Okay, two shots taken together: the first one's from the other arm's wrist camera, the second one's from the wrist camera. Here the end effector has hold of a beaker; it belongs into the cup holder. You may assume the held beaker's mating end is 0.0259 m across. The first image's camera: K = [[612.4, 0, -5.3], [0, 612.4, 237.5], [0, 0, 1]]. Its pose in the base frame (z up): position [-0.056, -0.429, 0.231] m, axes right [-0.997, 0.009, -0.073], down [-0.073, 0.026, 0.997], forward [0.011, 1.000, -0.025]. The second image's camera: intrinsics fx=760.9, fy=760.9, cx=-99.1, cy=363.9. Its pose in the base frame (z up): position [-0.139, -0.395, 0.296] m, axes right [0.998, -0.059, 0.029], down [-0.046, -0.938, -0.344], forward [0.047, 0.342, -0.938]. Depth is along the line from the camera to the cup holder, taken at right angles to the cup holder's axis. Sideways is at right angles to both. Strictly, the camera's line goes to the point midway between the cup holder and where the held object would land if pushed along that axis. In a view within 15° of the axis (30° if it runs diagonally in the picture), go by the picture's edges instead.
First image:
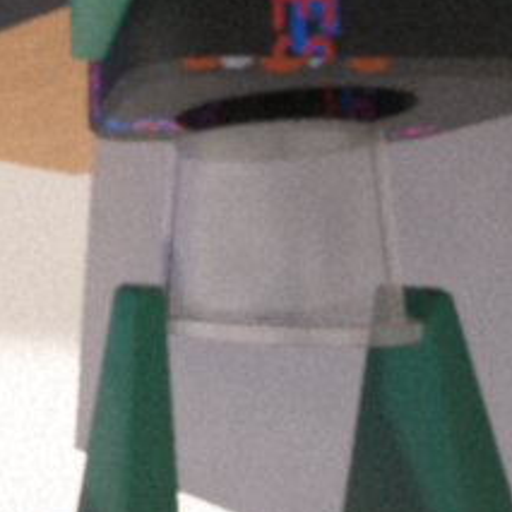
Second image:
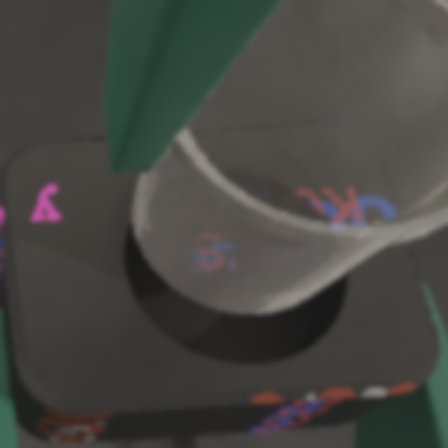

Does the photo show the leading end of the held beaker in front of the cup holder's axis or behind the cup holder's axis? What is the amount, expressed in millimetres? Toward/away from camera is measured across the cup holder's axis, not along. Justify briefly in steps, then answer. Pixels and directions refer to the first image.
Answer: The first image: leading end at (269, 141), cup holder at (287, 115)
The second image: leading end at (236, 220), cup holder at (234, 262)
Let g be the gap along the axis, d the offset away from the first image's camera, and s the offset to the right in the first image
s ≈ -2.1 mm
In the first image it looks 3.4 mm out along the axis: 0.98 g + 0.2 d = 3.4
In the second image it looks -3.1 mm across the axis (right is positive): -0.93 d - 0.37 s = -3.1
Solving: g = 2.6 mm, d = 4.2 mm
Answer: behind, 4.2 mm
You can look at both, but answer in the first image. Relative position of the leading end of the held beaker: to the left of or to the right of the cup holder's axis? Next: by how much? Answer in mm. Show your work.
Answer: Leading end at (269, 141), cup holder at (287, 115)
Gap along the axis ≈ 2.6 mm
Pushed straight in, it lands at (269, 122)
Its miss has a component of 17.8 px to the left
Scale that way ≈ 8.4 px/mm
Offset = 17.8 / 8.4 = 2.1 mm
Answer: left, 2.1 mm
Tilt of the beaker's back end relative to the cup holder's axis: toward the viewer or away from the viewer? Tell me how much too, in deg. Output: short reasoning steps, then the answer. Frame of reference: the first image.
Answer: If it were straight, the beaker would be seen about 81° from end-on
It's seen about 80° from end-on
Its back end leans 81 - 80 = 1° toward the viewer, so its leading end points away from the viewer
Answer: toward, 1 deg
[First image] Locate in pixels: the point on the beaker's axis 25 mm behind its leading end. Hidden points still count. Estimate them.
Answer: (272, 327)
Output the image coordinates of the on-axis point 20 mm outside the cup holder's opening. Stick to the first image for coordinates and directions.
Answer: (287, 271)
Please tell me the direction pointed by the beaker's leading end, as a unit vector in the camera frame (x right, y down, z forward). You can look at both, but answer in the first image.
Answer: [0.00, -1.00, 0.03]
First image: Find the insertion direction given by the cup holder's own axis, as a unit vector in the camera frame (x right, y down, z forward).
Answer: [0.01, -1.00, 0.02]
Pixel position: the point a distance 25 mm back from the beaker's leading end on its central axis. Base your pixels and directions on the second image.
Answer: (332, 87)
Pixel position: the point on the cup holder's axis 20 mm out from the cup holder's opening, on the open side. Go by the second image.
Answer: (306, 171)
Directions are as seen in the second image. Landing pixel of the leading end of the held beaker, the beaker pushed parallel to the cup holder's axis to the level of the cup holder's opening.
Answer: (228, 230)
